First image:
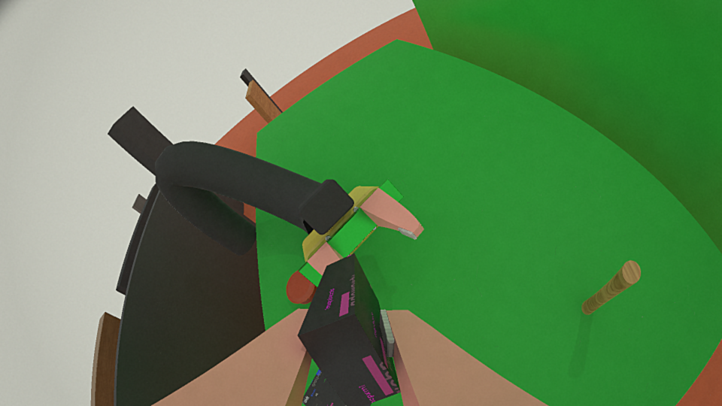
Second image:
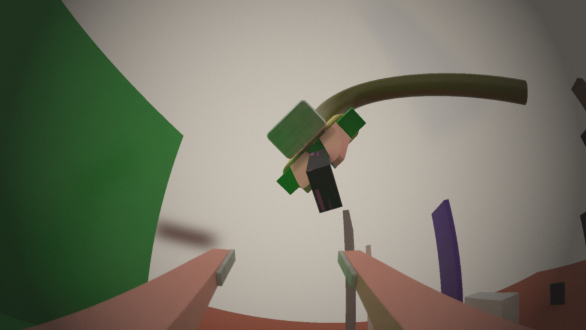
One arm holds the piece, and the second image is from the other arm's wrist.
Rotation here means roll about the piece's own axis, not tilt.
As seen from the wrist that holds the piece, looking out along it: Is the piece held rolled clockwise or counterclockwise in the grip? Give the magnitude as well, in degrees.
Counterclockwise, 26°
